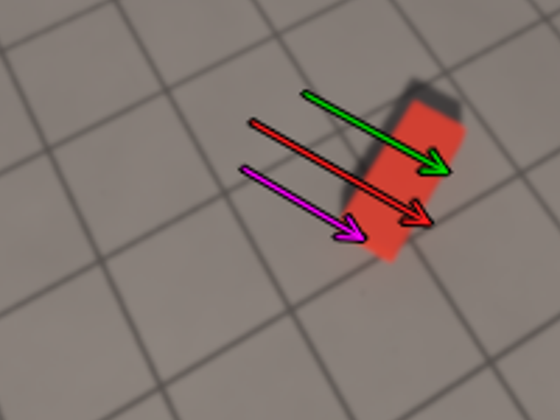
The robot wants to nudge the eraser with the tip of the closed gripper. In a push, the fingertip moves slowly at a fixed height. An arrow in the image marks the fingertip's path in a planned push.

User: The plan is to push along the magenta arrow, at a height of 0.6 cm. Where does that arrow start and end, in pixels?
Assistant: From (243, 168) to (361, 238)

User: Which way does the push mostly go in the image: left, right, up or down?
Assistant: right

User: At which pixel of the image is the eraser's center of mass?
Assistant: (403, 180)

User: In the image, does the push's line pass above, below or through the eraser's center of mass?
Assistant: Below it

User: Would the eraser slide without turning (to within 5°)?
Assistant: No
